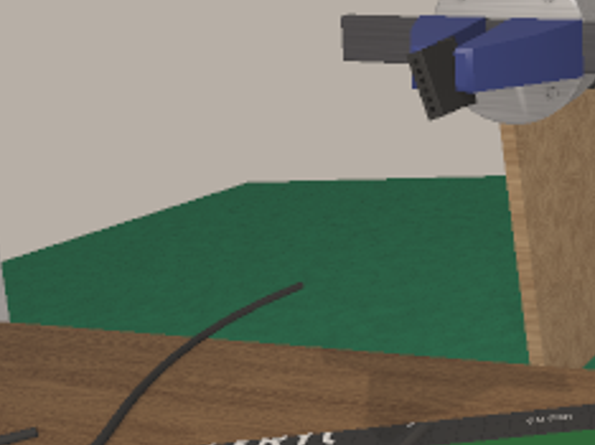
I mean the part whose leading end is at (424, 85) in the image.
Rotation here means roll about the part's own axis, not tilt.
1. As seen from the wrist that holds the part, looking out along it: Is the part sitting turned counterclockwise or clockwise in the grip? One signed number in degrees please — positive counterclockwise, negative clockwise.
-19
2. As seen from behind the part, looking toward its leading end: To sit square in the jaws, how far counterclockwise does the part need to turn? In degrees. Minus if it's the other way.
19
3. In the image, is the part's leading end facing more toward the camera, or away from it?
toward
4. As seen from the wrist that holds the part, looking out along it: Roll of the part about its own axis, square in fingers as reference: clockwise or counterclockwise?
clockwise
